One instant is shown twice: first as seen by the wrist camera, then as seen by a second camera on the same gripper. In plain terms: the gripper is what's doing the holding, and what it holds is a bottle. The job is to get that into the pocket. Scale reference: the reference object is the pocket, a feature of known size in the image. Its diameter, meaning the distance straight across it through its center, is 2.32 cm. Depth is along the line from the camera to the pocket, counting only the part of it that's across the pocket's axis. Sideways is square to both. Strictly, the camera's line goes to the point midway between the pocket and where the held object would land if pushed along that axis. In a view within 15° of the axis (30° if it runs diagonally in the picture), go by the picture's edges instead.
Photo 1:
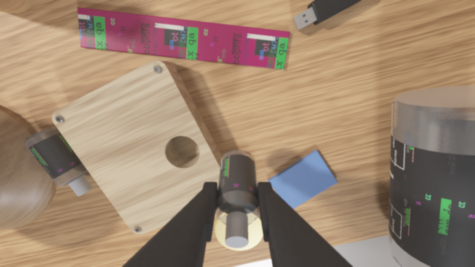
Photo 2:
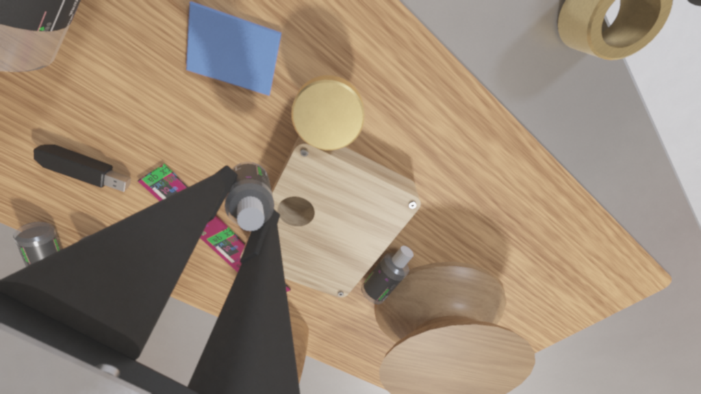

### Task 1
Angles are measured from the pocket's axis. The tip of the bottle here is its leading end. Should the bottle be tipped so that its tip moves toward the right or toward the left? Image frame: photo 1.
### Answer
Its tip should move toward the right.

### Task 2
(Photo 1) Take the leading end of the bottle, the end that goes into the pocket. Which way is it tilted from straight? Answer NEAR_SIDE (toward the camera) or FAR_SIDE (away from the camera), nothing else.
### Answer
NEAR_SIDE
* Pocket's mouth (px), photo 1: (182, 152)
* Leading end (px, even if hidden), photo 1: (238, 160)
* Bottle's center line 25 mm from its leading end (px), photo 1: (237, 193)
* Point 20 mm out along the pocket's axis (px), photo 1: (174, 165)
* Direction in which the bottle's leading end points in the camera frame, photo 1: [0.01, -0.61, 0.79]
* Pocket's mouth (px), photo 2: (296, 211)
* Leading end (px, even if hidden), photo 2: (248, 179)
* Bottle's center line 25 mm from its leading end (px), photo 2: (249, 196)
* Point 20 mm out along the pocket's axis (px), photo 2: (291, 232)
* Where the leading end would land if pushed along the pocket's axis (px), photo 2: (253, 169)
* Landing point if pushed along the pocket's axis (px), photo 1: (237, 153)

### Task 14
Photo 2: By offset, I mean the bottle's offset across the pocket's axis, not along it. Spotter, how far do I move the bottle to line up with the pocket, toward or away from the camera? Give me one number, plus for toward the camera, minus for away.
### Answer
-19.8 mm

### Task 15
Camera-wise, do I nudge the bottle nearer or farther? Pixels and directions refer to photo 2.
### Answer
farther
